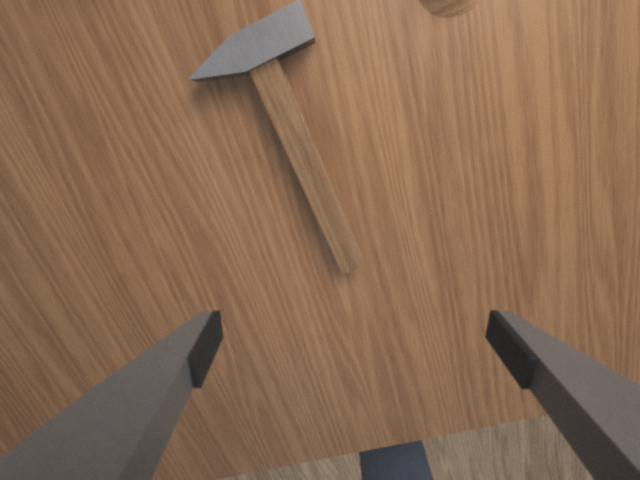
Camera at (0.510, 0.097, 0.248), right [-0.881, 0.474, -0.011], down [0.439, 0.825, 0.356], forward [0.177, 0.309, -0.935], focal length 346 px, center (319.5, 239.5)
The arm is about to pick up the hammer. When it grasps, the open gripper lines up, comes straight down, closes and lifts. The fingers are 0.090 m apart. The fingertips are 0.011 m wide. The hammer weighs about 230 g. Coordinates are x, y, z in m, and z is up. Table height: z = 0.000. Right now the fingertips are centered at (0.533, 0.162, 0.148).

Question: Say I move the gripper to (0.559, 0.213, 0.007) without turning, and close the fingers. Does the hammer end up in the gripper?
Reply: No.

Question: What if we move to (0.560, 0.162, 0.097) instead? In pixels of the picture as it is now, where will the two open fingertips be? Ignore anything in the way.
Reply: (206, 284) and (388, 284)

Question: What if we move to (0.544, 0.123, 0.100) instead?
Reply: (182, 203) and (386, 202)

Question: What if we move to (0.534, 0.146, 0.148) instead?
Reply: (192, 288) and (467, 288)

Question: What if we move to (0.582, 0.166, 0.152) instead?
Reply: (112, 392) and (362, 393)
